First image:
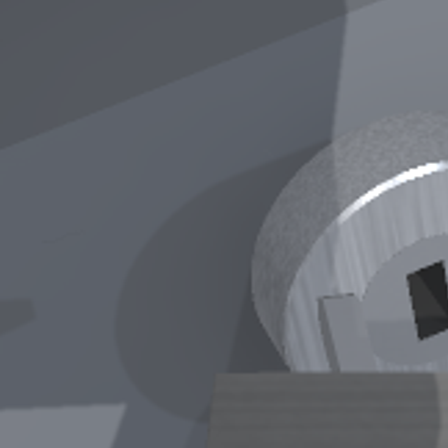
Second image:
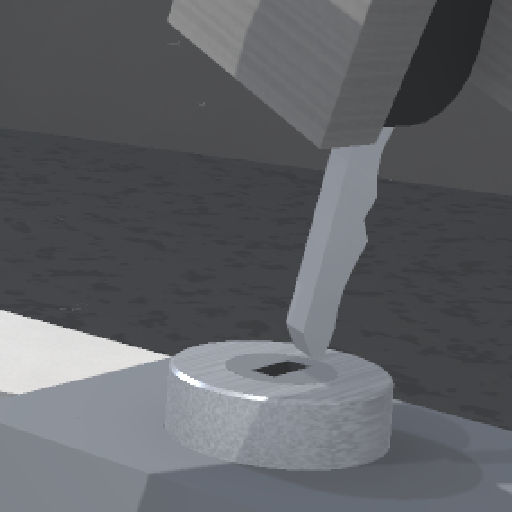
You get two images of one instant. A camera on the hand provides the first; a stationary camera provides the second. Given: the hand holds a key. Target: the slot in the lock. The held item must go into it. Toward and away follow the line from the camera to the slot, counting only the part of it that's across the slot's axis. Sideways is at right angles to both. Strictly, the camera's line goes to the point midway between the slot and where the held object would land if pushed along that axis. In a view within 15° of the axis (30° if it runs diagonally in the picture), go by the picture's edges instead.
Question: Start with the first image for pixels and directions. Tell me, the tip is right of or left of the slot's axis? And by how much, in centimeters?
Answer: left, 0.63 cm

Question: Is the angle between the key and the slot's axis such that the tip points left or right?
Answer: right

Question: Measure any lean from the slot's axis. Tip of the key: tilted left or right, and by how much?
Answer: Right by 12°

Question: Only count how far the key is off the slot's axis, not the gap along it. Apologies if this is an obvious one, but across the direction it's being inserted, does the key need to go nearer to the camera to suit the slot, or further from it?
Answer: further

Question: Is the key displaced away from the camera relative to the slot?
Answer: No

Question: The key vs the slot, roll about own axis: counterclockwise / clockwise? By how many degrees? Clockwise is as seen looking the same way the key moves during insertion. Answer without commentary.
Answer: clockwise, 9°

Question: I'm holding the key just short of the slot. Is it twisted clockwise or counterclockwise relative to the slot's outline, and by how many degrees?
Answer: Clockwise, 9 degrees.
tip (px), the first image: (334, 305)
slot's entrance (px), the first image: (430, 301)
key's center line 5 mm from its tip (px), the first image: (345, 349)
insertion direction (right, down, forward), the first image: [-0.39, -0.70, 0.60]
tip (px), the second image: (309, 351)
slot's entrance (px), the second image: (281, 368)
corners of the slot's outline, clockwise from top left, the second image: (250, 370), (288, 360), (311, 366), (274, 377)
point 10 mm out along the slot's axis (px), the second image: (287, 280)
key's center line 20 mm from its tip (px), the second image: (356, 173)
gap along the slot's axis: 0.52 cm
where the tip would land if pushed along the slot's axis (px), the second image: (305, 400)
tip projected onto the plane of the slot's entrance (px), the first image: (308, 265)

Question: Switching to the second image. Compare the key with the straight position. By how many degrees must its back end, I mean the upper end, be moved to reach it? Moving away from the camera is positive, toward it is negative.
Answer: +8°
